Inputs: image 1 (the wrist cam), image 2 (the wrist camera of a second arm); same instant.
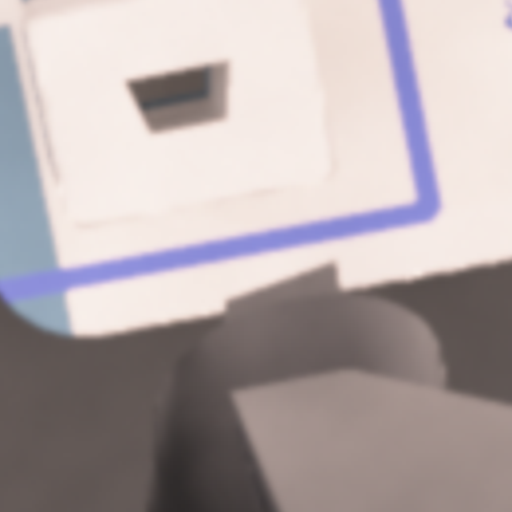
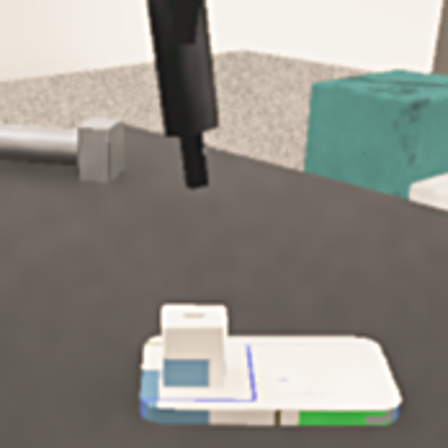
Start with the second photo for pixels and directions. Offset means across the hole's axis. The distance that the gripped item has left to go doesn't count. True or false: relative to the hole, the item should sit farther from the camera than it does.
True
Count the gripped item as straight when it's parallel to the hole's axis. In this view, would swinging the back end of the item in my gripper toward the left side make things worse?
Yes
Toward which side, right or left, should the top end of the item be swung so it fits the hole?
right
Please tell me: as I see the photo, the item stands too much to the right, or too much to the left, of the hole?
Too much to the right
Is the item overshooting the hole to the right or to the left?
right
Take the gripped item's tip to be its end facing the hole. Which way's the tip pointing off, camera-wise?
Away from the camera.
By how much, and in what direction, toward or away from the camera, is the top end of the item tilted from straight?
2.9° toward the camera
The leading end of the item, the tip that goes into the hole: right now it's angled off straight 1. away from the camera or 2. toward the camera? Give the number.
1
